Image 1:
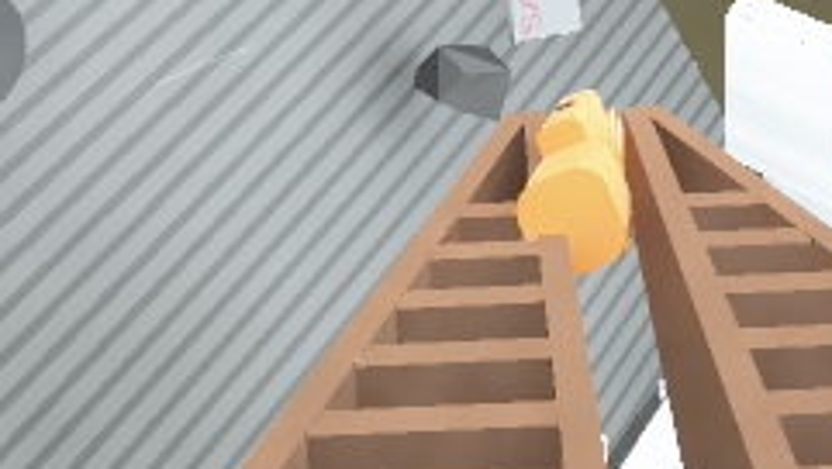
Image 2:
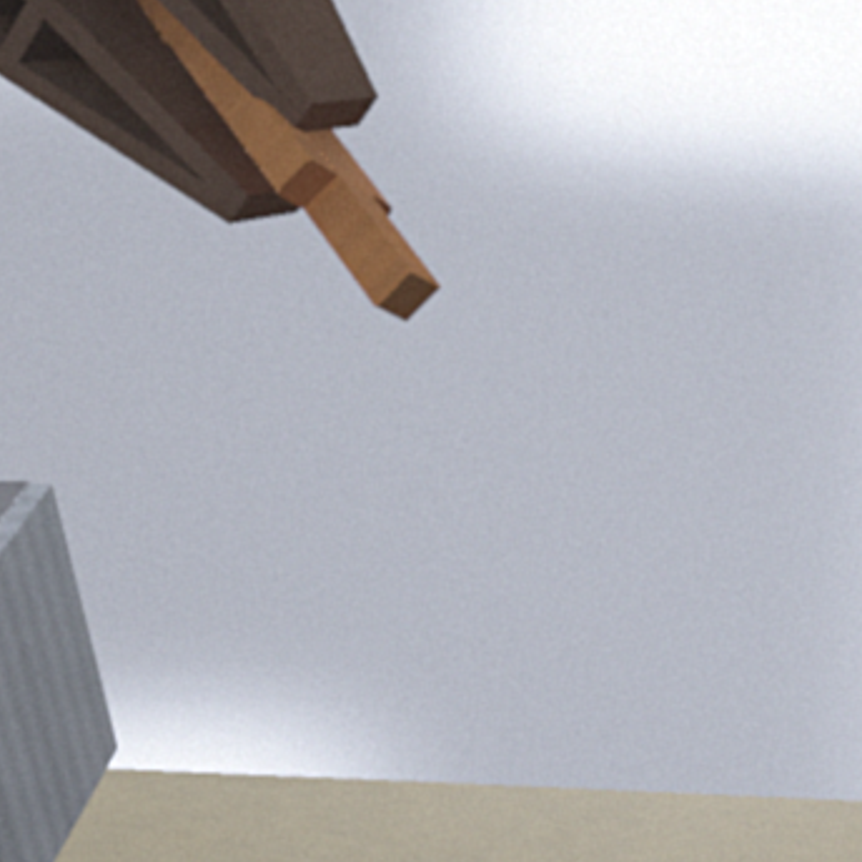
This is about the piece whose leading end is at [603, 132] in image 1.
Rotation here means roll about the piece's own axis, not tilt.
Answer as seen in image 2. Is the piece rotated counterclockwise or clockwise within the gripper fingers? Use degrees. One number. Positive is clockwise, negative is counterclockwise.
19.4

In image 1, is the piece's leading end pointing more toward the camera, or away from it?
Away

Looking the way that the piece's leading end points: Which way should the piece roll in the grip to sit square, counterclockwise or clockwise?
Clockwise
